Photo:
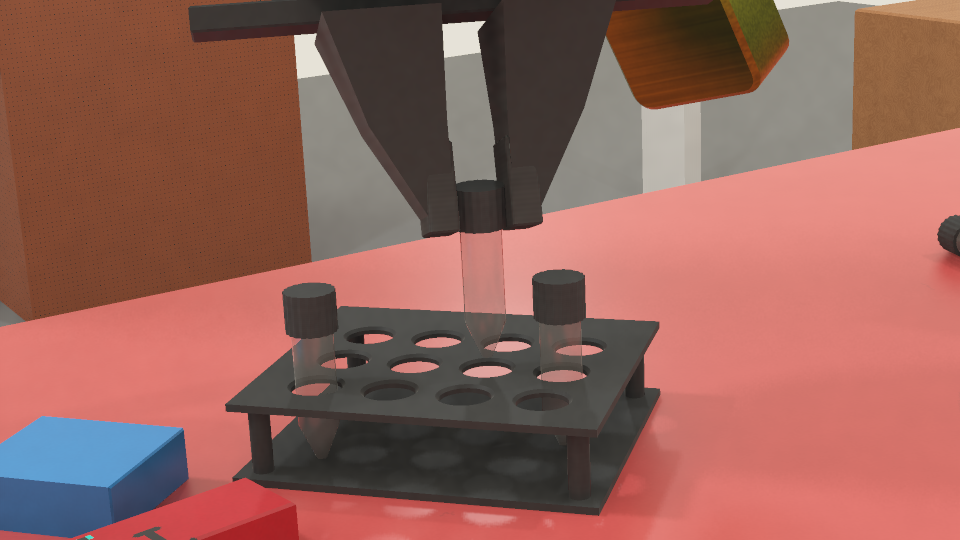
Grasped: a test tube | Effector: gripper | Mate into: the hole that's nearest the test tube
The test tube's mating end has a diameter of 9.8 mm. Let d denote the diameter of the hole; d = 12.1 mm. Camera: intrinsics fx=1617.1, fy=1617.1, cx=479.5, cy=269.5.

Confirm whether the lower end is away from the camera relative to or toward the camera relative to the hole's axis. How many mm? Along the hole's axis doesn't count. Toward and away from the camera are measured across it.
toward, 0.6 mm
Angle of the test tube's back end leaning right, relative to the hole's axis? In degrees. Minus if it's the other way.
-0.4
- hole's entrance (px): (487, 367)
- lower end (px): (487, 356)
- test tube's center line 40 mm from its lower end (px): (478, 191)
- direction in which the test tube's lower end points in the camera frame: [0.05, 0.96, 0.28]
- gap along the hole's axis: 3.1 mm
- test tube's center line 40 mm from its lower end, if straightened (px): (479, 191)
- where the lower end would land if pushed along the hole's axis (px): (488, 368)
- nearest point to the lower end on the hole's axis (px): (486, 355)
